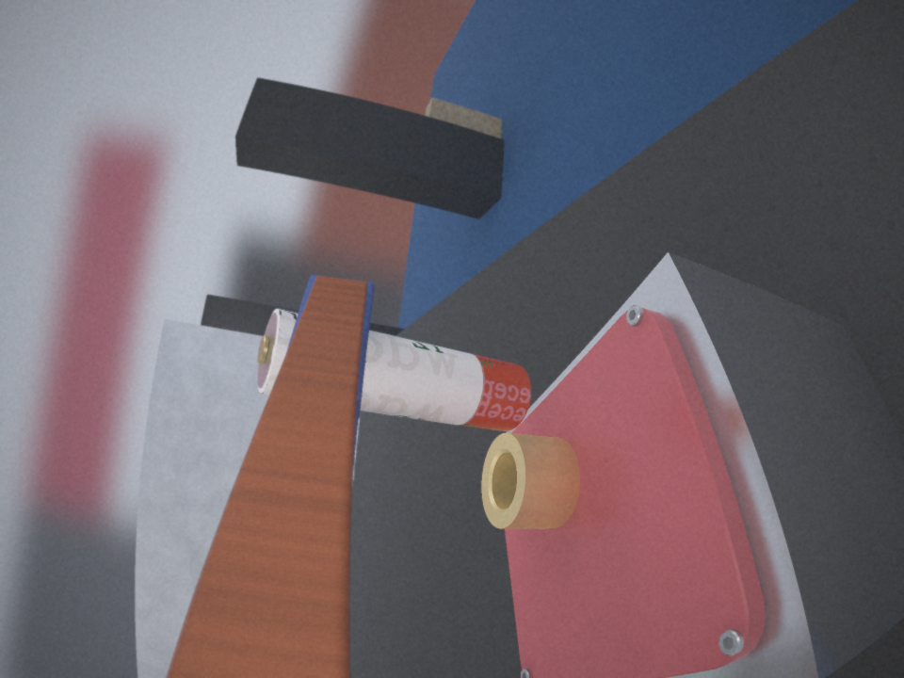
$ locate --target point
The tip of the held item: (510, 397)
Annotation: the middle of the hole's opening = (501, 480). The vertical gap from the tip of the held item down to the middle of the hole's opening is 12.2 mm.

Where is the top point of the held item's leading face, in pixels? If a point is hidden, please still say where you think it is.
(513, 364)
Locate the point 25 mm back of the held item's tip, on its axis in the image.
(429, 382)
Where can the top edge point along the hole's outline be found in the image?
(504, 452)
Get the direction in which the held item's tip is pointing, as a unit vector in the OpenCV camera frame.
[0.85, 0.21, 0.49]
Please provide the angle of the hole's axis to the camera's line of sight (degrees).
63
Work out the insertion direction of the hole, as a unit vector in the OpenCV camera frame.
[0.93, 0.16, 0.32]
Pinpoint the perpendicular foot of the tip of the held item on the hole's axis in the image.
(466, 478)
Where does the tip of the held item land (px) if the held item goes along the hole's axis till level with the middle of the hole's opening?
(548, 402)
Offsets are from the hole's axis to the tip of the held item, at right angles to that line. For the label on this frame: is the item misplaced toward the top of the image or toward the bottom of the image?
Top
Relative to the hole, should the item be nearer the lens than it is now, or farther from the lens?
Farther
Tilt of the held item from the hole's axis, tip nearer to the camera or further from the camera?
further
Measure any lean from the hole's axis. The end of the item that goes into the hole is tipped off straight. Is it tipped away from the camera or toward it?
away
